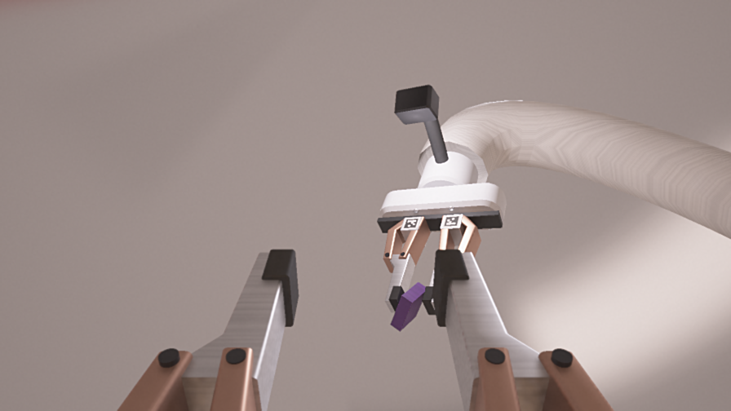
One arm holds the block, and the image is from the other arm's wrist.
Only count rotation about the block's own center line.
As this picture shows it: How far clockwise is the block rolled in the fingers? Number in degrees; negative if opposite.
31

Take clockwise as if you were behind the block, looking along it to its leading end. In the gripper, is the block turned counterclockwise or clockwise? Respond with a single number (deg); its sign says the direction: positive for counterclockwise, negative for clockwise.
31
